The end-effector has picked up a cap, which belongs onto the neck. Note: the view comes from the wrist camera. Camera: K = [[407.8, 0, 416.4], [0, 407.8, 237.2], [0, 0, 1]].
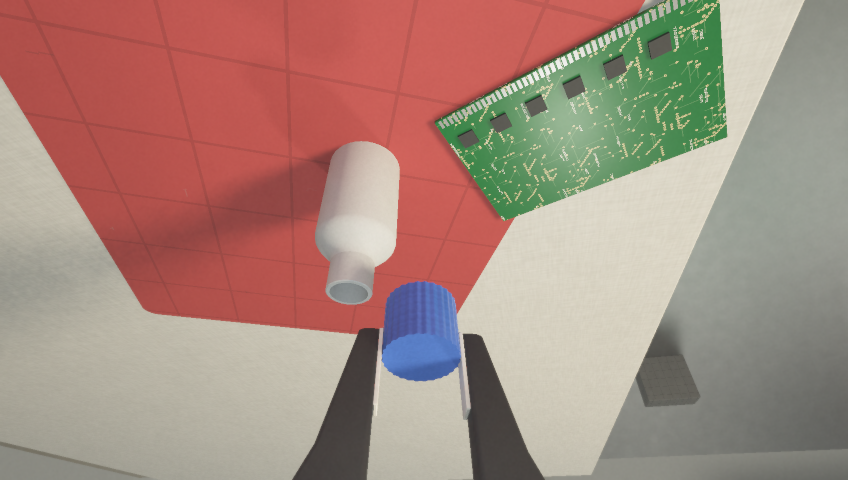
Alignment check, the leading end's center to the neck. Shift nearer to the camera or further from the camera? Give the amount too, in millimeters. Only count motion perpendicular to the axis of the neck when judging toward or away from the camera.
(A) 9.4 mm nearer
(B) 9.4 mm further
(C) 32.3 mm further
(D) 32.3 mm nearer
B
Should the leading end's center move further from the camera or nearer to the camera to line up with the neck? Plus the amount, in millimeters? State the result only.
9.4 mm further
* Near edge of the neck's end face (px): (348, 280)
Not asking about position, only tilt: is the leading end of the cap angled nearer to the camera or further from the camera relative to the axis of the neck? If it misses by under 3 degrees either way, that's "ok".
Further
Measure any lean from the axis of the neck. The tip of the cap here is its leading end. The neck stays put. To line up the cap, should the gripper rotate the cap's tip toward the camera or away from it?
Rotate the tip 13° toward the camera.
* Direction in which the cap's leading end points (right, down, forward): [0.00, -0.61, 0.79]
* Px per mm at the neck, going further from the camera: 1.5
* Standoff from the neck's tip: 8.9 mm
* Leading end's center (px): (420, 306)
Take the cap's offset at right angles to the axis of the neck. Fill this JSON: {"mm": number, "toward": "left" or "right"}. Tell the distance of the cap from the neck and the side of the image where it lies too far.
{"mm": 23.7, "toward": "right"}
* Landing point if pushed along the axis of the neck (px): (420, 282)
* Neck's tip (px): (348, 293)
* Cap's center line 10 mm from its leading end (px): (420, 331)
